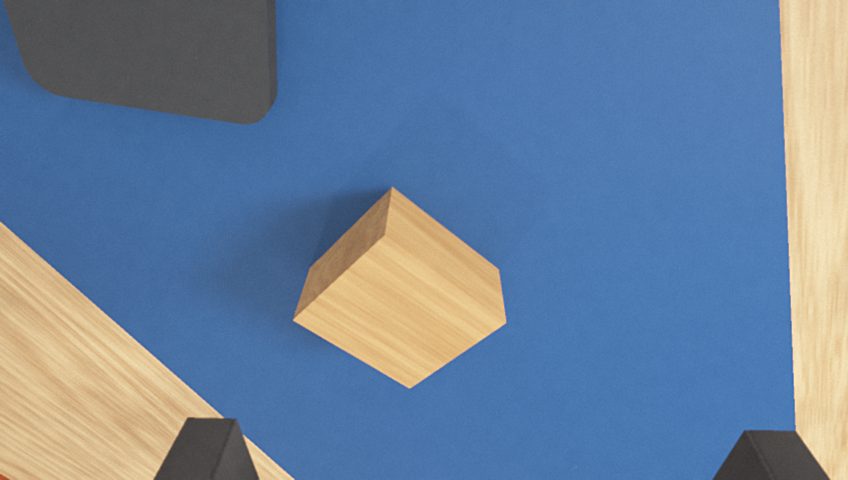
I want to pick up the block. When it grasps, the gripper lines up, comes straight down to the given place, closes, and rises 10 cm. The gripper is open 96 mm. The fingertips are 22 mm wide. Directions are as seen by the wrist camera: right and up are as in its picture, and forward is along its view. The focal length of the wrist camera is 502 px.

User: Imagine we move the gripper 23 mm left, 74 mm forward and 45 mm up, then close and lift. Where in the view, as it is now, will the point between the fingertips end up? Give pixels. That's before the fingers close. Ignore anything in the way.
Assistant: [392, 235]

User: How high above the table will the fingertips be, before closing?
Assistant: 27 mm

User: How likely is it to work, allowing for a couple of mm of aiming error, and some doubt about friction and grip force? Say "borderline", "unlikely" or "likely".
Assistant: unlikely

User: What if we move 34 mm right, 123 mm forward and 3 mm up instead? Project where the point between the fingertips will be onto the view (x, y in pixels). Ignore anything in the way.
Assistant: [527, 330]

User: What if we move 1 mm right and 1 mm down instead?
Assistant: [490, 461]

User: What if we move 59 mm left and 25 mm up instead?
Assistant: [195, 332]

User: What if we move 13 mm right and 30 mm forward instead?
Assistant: [519, 406]

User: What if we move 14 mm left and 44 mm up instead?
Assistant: [416, 239]

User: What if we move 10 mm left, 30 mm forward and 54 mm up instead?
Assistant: [433, 200]
